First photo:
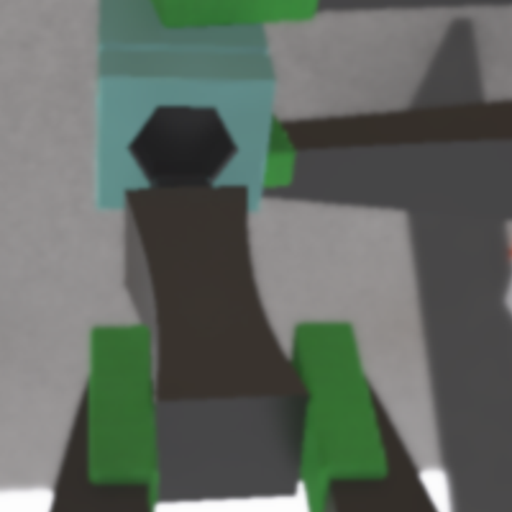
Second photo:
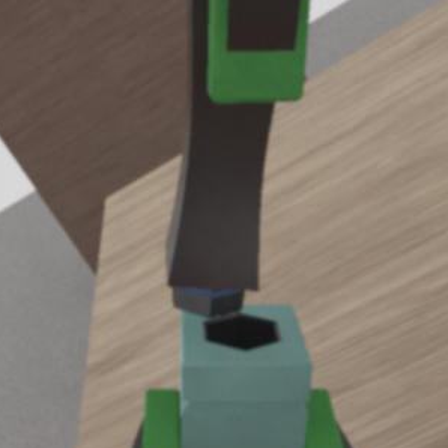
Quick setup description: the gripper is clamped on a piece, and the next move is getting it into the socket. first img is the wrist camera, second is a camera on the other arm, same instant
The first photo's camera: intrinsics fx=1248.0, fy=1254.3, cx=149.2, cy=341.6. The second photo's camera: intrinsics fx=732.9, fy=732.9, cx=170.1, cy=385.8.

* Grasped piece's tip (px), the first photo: (179, 211)
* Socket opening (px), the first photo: (183, 149)
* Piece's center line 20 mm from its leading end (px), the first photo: (198, 305)
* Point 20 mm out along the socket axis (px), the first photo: (193, 247)
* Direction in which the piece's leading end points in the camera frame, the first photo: [-0.09, -0.60, 0.79]
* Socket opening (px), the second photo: (241, 330)
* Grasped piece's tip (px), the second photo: (206, 300)
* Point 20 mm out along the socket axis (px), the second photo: (248, 205)
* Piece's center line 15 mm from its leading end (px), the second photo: (216, 206)
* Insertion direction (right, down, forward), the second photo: [0.00, 0.86, 0.51]
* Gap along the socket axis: 5.0 mm
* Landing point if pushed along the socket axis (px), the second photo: (205, 329)
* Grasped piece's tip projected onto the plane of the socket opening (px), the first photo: (176, 187)
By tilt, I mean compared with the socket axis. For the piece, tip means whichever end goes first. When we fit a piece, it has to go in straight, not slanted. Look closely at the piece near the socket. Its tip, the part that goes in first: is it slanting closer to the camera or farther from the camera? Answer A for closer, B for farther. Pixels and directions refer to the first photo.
B
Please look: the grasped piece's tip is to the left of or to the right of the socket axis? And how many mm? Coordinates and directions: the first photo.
Left, 1.2 mm
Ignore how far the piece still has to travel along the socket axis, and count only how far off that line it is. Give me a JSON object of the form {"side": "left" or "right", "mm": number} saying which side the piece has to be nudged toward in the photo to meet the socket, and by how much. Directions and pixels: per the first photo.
{"side": "right", "mm": 1.2}
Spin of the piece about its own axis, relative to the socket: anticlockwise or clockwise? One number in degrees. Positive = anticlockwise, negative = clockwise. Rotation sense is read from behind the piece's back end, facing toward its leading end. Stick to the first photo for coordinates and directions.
+2
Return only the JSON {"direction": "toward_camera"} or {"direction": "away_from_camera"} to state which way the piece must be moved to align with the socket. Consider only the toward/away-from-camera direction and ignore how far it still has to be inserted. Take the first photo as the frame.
{"direction": "toward_camera"}
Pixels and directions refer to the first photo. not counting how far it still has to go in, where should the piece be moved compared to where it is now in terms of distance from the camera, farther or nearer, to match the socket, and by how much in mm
nearer, 5.6 mm
